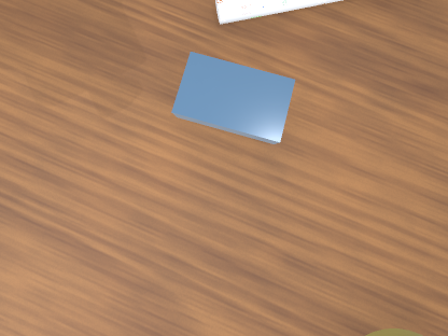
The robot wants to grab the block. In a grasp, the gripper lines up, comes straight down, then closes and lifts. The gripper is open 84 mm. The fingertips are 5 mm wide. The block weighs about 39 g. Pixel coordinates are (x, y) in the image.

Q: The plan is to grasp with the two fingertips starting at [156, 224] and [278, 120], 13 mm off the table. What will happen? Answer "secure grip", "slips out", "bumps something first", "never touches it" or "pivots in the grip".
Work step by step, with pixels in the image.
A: Way in: a finger hits the block at [284, 111].
Answer: bumps something first
